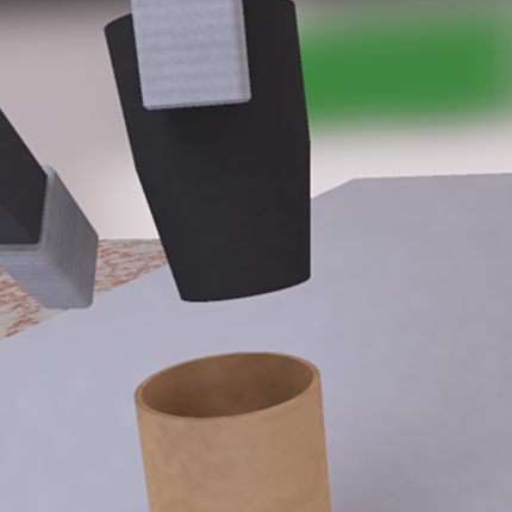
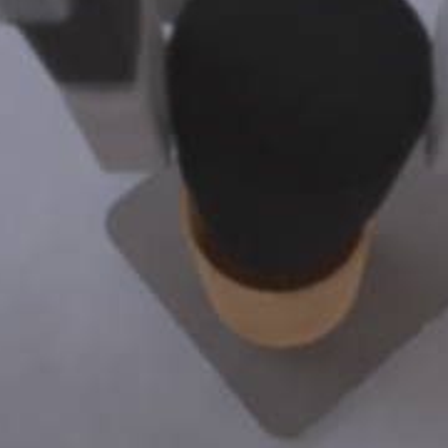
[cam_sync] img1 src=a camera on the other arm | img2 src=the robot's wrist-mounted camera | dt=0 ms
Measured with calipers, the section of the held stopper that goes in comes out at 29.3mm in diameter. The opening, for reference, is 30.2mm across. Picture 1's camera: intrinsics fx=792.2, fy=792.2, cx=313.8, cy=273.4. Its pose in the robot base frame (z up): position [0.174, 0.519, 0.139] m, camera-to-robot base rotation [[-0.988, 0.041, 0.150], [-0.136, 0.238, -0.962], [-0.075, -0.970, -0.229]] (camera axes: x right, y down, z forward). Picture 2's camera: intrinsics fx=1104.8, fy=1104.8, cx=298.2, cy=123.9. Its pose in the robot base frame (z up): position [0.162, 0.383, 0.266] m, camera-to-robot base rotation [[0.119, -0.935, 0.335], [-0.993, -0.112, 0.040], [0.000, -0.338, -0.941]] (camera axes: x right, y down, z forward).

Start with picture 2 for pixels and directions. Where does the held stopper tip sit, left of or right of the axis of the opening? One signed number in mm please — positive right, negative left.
+0.2

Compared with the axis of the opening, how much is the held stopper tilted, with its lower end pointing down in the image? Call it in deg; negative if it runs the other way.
+5

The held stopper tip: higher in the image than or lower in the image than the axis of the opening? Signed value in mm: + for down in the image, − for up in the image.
+4.7

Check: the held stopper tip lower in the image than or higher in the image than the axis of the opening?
lower

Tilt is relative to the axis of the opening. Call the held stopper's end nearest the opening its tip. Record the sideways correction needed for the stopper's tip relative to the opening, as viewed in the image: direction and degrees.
Right, 5°
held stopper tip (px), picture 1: (245, 287)
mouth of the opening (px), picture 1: (228, 382)
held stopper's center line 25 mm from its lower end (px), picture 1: (221, 140)
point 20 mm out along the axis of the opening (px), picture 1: (216, 272)
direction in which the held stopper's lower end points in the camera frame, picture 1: [0.15, 0.98, 0.15]
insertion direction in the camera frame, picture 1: [0.07, 0.97, 0.23]
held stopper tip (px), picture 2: (277, 202)
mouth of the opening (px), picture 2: (277, 203)
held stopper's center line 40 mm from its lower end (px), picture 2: (299, 84)
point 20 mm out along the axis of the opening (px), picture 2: (275, 166)
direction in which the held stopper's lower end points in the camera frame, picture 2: [-0.08, 0.41, 0.91]
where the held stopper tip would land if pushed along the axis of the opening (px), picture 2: (279, 230)
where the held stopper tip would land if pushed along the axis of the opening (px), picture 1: (255, 380)

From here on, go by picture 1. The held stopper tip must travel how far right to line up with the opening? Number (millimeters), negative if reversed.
-4.7

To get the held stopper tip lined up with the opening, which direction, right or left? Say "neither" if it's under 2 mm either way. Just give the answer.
left
